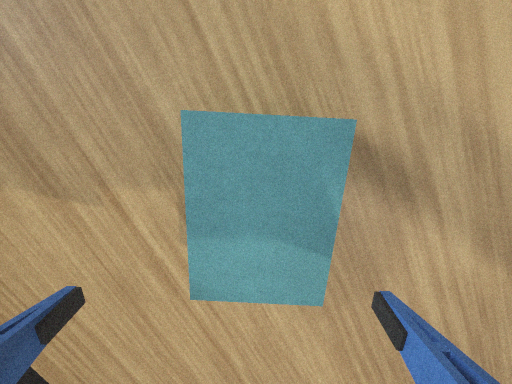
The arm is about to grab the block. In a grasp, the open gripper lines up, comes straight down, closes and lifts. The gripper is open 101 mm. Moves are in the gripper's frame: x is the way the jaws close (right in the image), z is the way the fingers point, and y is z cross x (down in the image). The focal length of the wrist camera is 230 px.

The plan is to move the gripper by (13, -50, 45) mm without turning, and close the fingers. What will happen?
It's held firmly, and lifts cleanly.

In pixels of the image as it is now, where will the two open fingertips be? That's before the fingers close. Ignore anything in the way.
(157, 136) and (374, 139)
